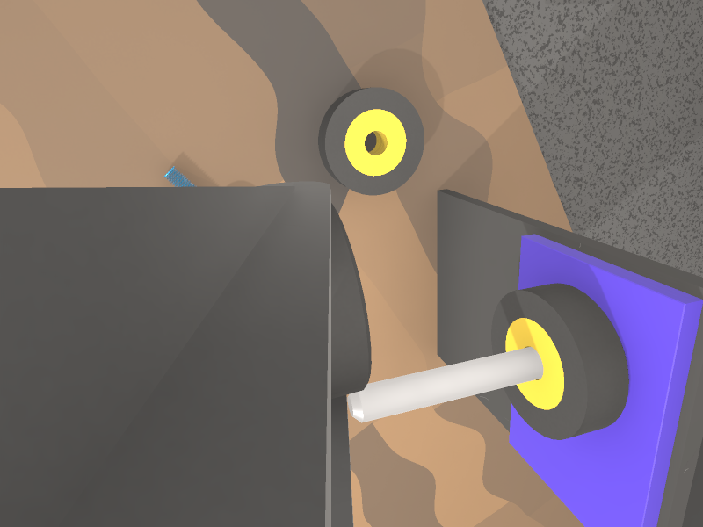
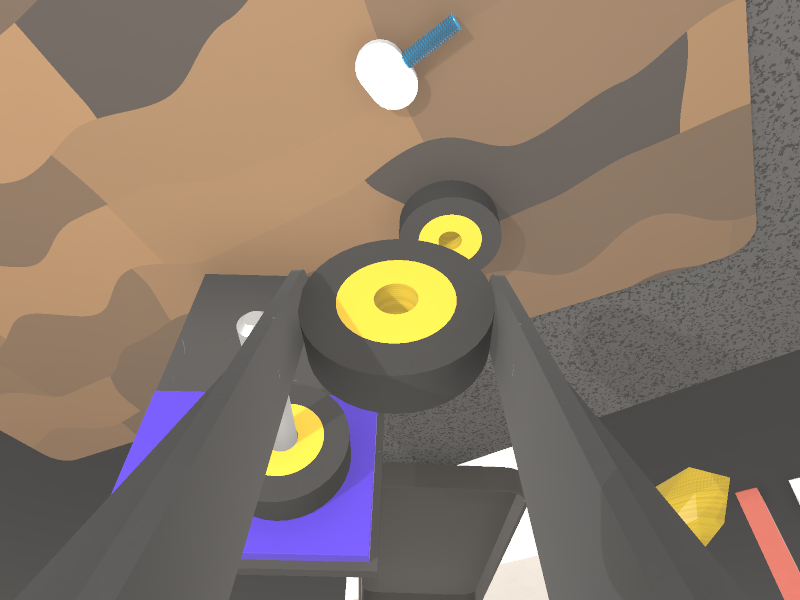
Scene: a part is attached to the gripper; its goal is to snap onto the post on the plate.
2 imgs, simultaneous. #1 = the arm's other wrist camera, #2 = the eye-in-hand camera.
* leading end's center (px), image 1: x=340, y=291
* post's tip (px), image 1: x=350, y=406
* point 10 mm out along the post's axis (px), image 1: x=311, y=415
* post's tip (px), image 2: x=253, y=318
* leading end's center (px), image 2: x=398, y=339
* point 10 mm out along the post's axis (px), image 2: x=246, y=287
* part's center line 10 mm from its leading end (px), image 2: x=396, y=308
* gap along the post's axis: 2.1 mm
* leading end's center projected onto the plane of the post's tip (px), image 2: x=397, y=345
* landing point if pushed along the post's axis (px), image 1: x=349, y=289

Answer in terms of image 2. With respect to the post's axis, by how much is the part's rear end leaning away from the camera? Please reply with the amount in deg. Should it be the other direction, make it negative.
1

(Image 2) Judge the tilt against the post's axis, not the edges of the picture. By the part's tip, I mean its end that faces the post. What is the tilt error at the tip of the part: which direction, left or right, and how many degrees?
Right, 3°

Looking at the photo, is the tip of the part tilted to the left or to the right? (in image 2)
To the right.

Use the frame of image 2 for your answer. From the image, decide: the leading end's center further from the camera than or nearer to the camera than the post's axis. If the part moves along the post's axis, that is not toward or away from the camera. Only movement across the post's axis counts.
nearer

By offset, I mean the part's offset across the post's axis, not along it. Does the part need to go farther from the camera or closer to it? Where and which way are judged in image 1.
Farther from the camera, by 24.6 mm.

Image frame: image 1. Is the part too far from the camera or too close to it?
Too close to the camera, by 24.6 mm.
